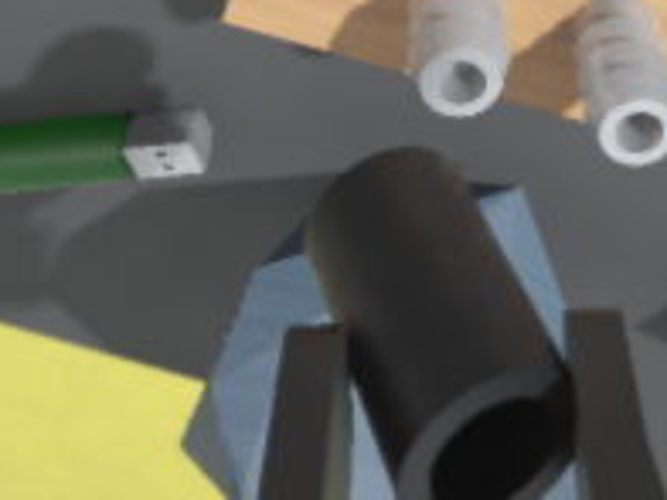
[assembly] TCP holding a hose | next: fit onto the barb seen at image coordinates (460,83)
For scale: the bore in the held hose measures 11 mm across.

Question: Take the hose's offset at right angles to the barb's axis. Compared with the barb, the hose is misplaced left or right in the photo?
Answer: Left
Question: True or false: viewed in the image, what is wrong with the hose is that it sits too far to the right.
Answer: False
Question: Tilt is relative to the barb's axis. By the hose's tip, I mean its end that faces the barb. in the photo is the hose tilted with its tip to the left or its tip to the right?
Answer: left
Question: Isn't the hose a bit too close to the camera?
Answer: No
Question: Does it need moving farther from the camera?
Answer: No.
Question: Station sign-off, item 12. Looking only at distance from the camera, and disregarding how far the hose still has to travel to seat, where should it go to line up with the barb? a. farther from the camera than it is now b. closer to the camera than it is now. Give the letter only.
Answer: b
